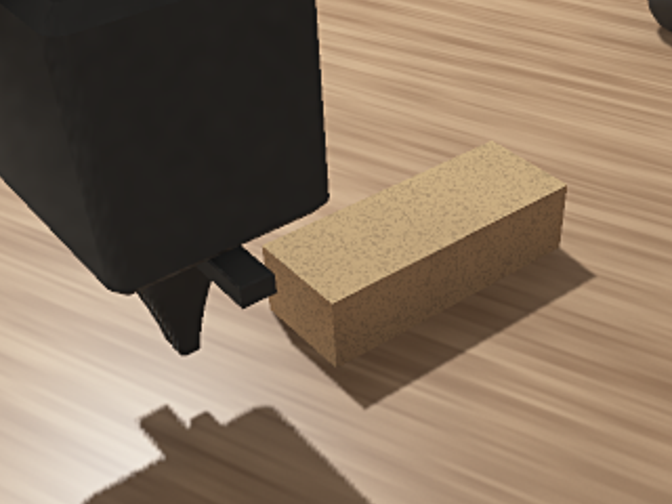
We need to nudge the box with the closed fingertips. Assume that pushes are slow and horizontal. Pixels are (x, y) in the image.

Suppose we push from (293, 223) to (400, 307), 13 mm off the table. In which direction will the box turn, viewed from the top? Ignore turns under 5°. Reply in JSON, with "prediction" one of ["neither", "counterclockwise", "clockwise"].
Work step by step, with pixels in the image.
In the image, it goes mostly right.
The center of mass is at (419, 246).
The push's line passes below the center of mass.
Pushing right, below the center of mass, turns it counterclockwise.
Answer: {"prediction": "counterclockwise"}
